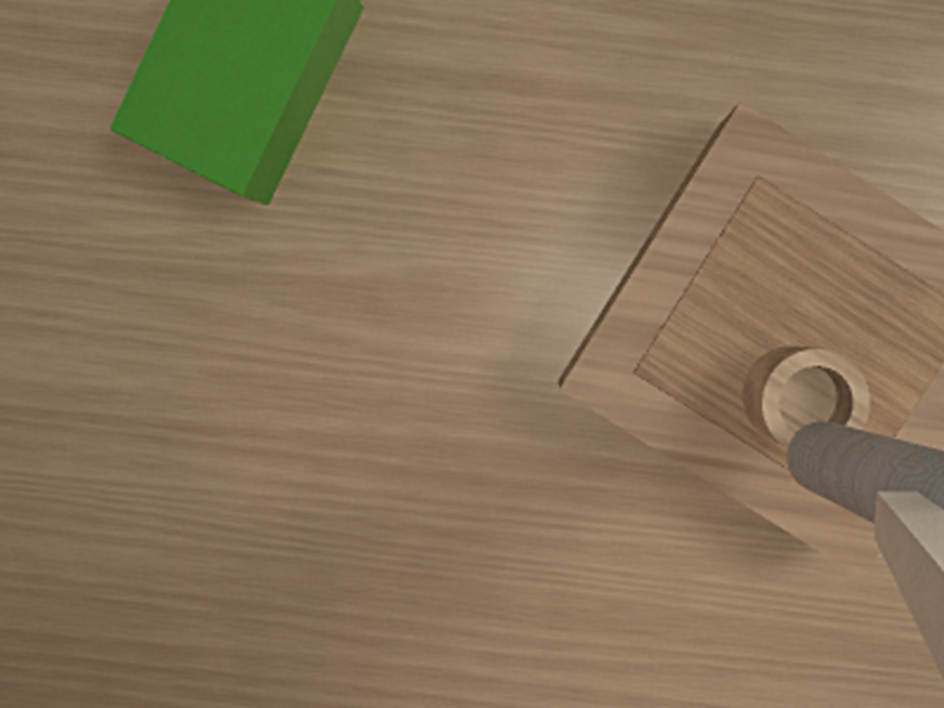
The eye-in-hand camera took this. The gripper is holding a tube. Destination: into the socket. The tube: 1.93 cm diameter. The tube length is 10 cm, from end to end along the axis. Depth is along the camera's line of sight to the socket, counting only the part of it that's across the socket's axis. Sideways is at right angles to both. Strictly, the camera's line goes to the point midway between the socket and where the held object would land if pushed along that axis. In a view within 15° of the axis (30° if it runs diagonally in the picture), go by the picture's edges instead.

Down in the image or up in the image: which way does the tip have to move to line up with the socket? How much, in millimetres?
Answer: 12.8 mm up
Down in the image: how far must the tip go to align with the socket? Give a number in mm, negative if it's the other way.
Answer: -12.8
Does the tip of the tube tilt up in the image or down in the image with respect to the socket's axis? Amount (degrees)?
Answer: 2° down
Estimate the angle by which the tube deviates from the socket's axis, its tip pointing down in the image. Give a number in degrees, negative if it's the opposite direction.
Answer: 2
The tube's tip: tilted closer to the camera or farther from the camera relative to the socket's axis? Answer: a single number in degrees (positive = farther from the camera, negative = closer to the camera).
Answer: 0
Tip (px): (822, 456)
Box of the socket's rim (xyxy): [779, 366, 853, 439]
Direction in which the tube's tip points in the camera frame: [-0.02, -0.02, 1.00]
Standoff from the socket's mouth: 6.7 mm
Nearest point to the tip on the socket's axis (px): (823, 405)
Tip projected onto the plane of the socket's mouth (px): (815, 453)
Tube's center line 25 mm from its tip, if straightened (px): (851, 472)
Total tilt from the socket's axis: 2°
